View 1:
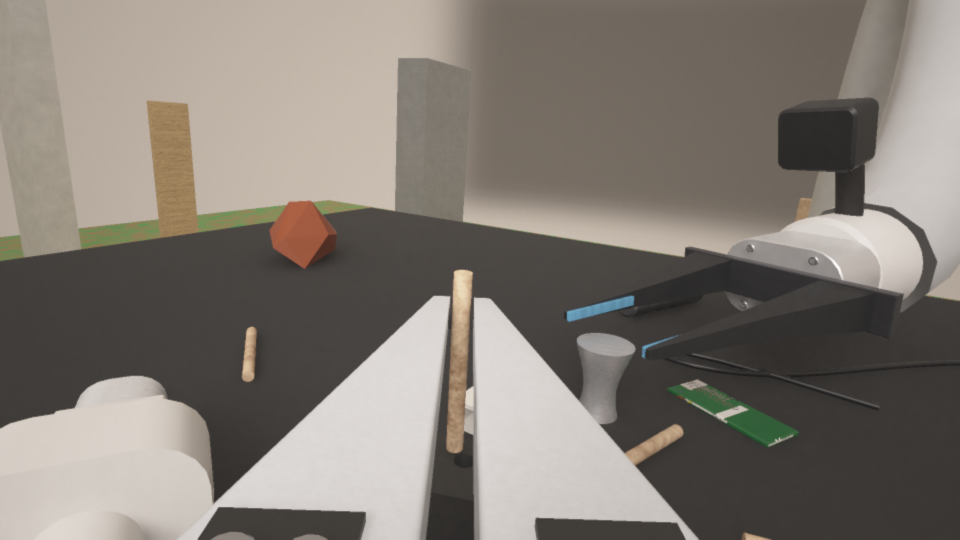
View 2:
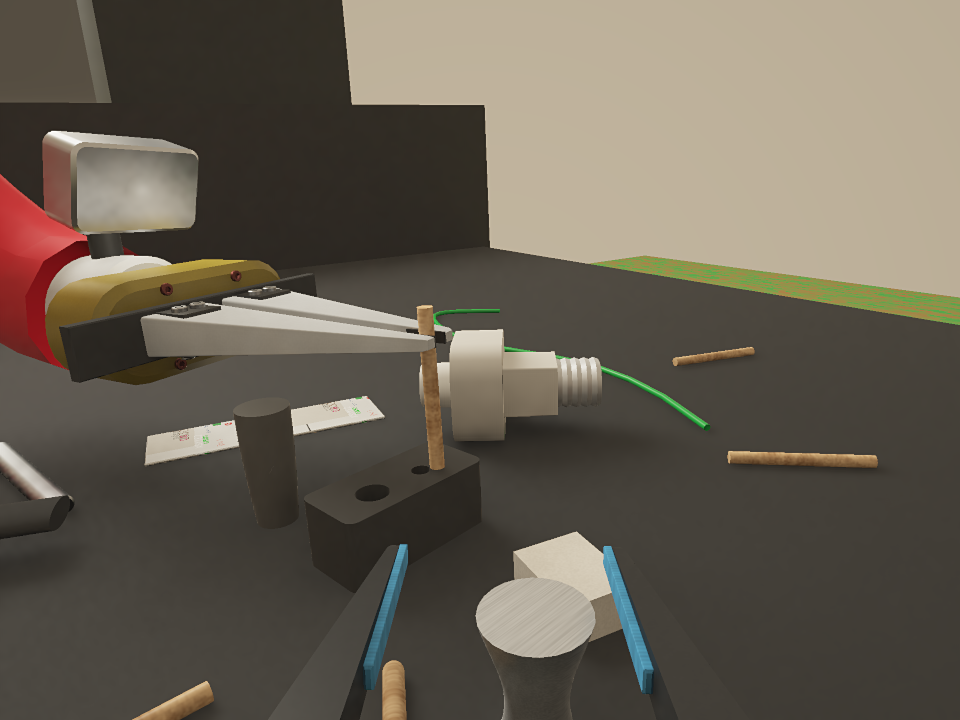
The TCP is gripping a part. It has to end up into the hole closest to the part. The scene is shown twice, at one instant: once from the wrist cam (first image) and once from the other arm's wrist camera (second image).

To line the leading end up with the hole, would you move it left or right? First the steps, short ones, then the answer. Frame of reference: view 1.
Leading end at (454, 447), hole at (464, 460)
Gap along the axis ≈ 0.9 mm
Pushed straight in, it lands at (454, 450)
Its miss has a component of 10.7 px left
Scale that way ≈ 3.17 px/mm
Offset = 10.7 / 3.17 = 3.4 mm
=> Right
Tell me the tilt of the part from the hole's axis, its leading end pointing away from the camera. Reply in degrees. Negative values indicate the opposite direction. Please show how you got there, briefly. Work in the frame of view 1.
If it were straight, the part would be seen about 55° from end-on
It's seen about 54° from end-on
Its back end leans 55 - 54 = 1° toward the camera, so its leading end points away from the camera
=> 1
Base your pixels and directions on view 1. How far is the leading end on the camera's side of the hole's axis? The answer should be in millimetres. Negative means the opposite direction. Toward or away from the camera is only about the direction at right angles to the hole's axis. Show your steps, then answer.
View 1: leading end at (454, 447), hole at (464, 460)
View 2: leading end at (437, 466), hole at (420, 469)
Let g be the gap along the axis, d the offset away from view 1's camera, and s the offset to the right in view 1
s ≈ -3.4 mm
In view 1 it looks 3.7 mm out along the axis: 0.81 g + 0.59 d + 0.01 s = 3.7
In view 2 it looks 0.6 mm out along the axis: 0.9 g - 0.27 d - 0.35 s = 0.6
Solving: g = 0.9 mm, d = 5.1 mm
=> -5.1
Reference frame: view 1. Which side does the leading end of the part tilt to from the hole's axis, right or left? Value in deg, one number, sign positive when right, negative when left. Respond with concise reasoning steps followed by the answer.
Leading end at (454, 447)
50 mm back along its center line: (461, 300)
If it were straight, that would be at (463, 299)
The difference has a component of 1.2 px left
At about 3.41 px/mm, that's 1.2 / 3.41 = 0.4 mm
Its back end leans asin(0.4 / 50) = 0° that way
=> 0
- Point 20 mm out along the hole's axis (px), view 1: (468, 403)
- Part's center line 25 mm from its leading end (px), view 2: (432, 401)
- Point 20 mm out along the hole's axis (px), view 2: (416, 418)
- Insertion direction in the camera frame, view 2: [0.04, 0.96, 0.29]
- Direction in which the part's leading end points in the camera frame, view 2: [0.05, 0.96, 0.27]
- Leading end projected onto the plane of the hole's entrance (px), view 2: (437, 468)
